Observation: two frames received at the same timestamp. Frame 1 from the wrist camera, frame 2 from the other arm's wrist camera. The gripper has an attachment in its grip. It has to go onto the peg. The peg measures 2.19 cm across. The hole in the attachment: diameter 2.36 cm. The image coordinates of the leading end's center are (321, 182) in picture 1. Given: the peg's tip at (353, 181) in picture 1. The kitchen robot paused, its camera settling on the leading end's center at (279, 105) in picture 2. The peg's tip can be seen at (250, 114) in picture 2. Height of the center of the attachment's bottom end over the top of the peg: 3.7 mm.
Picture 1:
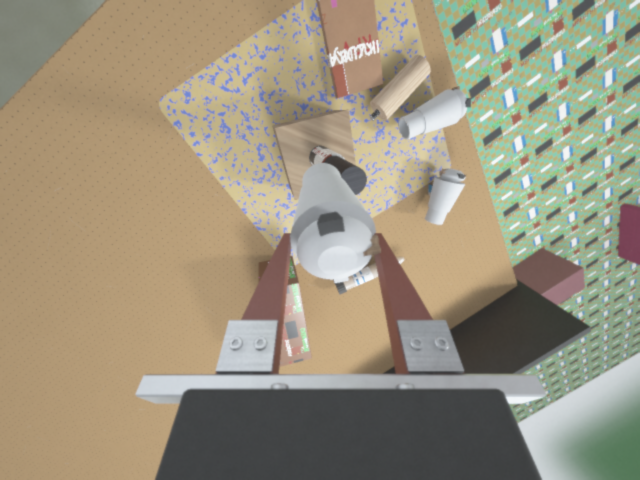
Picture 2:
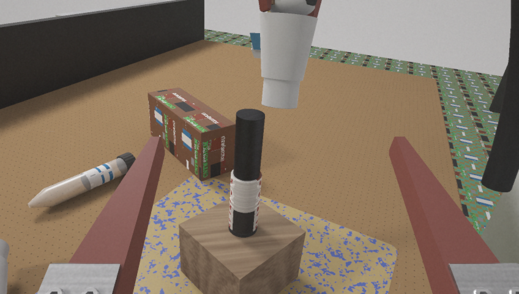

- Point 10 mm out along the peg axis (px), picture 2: (251, 101)
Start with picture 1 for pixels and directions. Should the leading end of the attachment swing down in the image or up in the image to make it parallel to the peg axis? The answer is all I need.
Down
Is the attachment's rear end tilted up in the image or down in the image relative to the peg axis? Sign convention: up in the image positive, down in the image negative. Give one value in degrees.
-10.5
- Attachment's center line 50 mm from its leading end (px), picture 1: (329, 221)
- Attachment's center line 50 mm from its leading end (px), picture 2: (286, 38)
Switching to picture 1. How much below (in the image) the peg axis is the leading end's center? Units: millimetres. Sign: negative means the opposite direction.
-1.9
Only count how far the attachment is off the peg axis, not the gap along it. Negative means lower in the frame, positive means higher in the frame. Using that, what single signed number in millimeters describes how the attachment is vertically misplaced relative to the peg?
+1.9 mm
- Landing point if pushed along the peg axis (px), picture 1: (320, 180)
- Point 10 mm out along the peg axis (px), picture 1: (357, 185)
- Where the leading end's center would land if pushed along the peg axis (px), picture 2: (278, 110)
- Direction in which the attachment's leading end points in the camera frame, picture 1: [-0.08, -0.62, 0.78]
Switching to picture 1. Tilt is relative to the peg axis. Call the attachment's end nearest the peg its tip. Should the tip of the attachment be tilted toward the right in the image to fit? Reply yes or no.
no
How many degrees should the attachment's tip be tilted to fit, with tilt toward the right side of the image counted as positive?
-7.8°
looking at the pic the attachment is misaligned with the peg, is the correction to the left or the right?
to the right
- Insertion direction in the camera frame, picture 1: [-0.22, -0.45, 0.86]
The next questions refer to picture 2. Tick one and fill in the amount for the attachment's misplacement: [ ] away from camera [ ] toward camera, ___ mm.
Away from camera, 12.9 mm
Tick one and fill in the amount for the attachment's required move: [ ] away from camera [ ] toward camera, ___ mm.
Toward camera, 12.9 mm
